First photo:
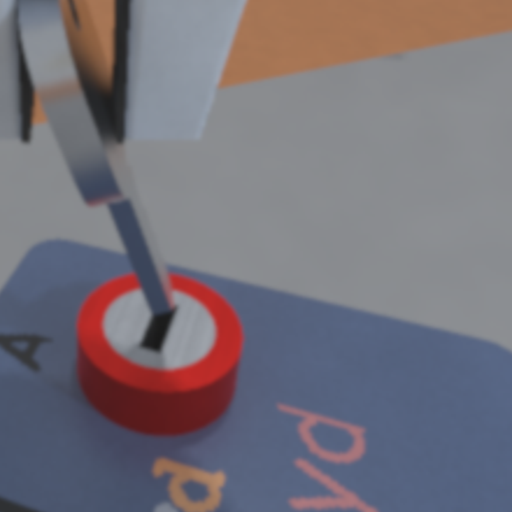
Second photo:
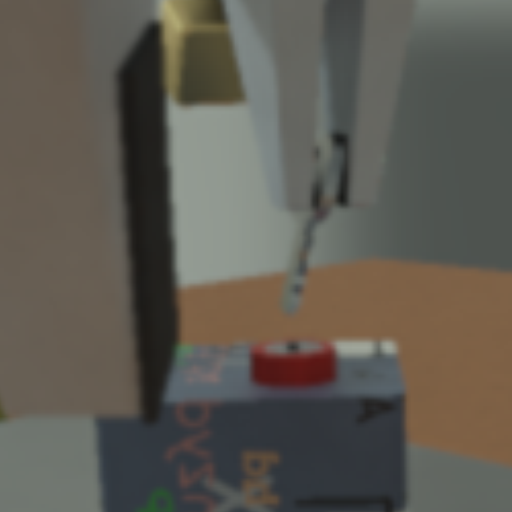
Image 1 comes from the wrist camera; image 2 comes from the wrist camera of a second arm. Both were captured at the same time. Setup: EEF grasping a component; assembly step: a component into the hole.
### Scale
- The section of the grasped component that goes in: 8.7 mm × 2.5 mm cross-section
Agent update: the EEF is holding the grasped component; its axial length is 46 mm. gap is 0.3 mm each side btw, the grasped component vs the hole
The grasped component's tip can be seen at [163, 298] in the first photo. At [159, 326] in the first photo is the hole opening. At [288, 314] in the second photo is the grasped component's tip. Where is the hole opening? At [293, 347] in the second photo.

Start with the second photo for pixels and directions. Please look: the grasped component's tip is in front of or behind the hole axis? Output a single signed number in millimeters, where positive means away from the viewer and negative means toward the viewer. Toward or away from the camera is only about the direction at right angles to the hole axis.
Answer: 3
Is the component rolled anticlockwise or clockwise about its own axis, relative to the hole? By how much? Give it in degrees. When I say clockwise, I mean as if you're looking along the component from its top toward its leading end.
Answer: 21° anticlockwise
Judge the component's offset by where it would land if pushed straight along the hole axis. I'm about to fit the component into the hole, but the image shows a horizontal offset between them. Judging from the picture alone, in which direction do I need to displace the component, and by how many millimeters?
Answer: Right, 1 mm.
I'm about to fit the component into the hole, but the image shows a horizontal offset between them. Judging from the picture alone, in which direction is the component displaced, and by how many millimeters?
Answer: Left, 1 mm.
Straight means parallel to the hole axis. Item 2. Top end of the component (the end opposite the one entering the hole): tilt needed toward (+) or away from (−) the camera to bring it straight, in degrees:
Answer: 14°
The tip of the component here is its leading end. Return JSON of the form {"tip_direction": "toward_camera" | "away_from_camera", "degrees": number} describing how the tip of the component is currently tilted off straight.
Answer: {"tip_direction": "toward_camera", "degrees": 14}
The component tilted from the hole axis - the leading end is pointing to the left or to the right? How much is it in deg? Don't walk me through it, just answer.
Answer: 14° left
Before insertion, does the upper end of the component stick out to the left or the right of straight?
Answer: right
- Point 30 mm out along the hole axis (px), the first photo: [174, 129]
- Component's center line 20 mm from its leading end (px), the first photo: [119, 184]
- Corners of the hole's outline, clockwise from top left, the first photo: [157, 300], [178, 306], [160, 353], [138, 347]
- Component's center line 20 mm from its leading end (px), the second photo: [304, 237]
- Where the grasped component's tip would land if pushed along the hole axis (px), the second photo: [289, 345]
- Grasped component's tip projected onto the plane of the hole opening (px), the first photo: [159, 345]
